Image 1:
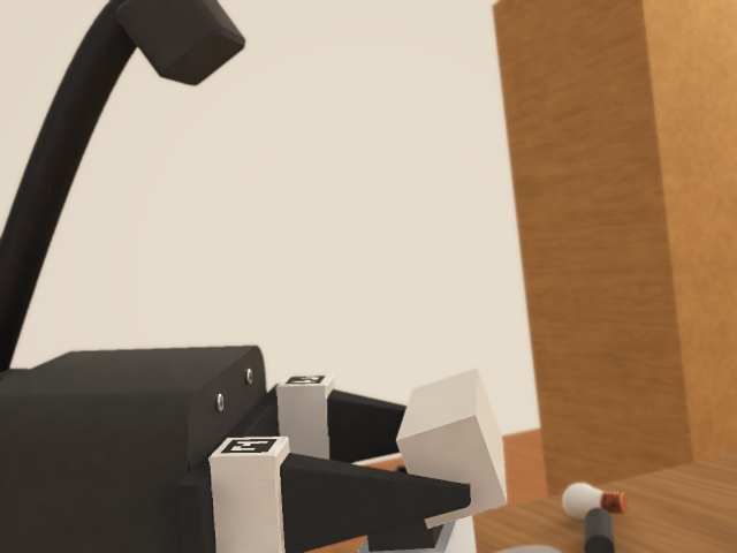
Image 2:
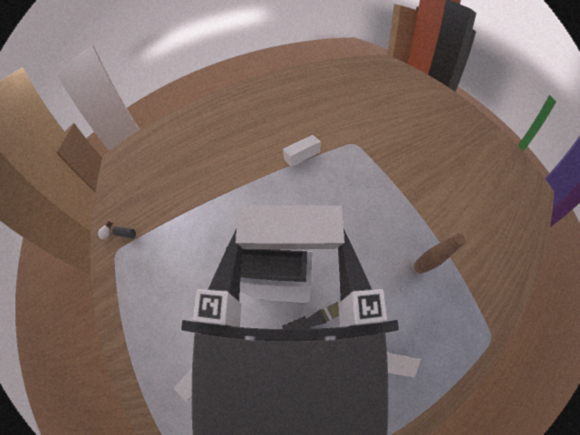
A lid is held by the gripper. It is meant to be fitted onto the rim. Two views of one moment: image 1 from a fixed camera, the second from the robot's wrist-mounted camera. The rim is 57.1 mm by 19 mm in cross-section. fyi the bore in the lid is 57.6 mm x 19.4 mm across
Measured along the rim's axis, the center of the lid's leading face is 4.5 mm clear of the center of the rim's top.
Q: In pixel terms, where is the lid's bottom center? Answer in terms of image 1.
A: (469, 480)
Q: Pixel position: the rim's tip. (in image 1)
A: (412, 485)
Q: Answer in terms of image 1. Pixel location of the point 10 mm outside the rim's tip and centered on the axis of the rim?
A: (408, 453)
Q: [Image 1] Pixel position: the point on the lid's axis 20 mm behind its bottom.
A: (446, 416)
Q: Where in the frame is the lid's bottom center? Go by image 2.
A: (289, 233)
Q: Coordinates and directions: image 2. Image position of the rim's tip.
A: (263, 262)
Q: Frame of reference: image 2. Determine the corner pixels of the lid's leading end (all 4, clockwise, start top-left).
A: (246, 217), (333, 217), (334, 249), (245, 249)
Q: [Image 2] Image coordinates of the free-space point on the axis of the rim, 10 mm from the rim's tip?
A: (260, 257)
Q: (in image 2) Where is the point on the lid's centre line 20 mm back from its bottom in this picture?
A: (289, 226)
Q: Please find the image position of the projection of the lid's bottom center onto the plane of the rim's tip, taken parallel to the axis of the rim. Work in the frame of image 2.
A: (290, 236)
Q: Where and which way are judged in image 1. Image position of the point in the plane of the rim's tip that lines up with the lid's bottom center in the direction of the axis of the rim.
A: (470, 495)
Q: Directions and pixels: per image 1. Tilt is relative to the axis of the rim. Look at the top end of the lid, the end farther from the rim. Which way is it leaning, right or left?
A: Left
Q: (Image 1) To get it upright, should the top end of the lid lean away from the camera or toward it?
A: away
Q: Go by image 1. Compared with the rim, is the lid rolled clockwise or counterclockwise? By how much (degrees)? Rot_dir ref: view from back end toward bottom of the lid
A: Counterclockwise, 3.6°
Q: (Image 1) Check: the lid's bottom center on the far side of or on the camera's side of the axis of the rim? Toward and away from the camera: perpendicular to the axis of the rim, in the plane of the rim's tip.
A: Camera's side
